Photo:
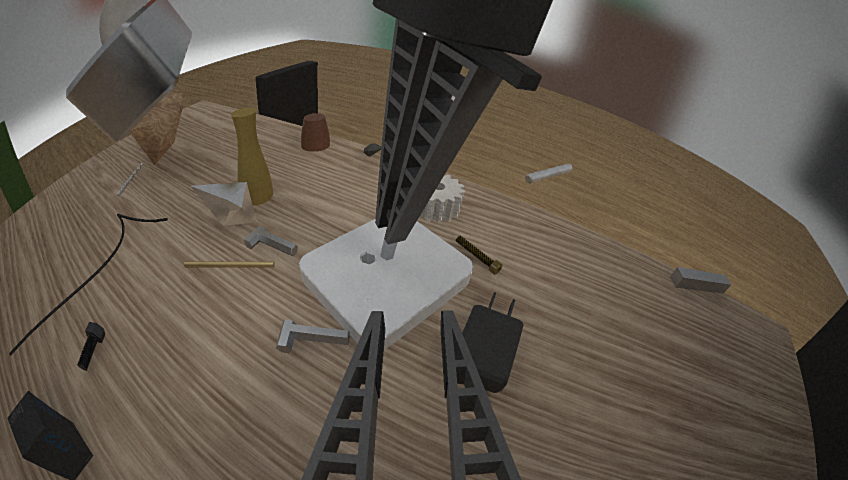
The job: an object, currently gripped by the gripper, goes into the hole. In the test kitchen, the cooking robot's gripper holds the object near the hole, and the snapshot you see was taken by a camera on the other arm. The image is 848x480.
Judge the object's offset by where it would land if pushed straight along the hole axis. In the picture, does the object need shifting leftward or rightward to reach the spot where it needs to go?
It needs shifting leftward.
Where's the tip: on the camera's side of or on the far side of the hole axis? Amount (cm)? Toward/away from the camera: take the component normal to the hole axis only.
0.11 cm to the far side
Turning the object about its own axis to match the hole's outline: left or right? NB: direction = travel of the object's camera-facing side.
right
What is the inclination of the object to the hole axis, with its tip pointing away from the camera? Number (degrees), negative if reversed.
+5
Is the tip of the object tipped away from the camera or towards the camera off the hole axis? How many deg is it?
5° away
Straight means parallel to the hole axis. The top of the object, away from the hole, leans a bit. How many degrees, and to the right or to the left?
7° to the right
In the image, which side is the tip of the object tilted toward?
Left
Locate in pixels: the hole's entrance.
[368, 257]
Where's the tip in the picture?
[386, 255]
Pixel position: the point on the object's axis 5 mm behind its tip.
[388, 250]
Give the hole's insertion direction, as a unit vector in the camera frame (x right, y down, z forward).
[-0.12, 0.74, 0.66]
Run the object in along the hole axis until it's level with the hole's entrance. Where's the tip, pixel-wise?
[386, 257]
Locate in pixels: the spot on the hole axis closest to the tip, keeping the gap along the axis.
[368, 255]
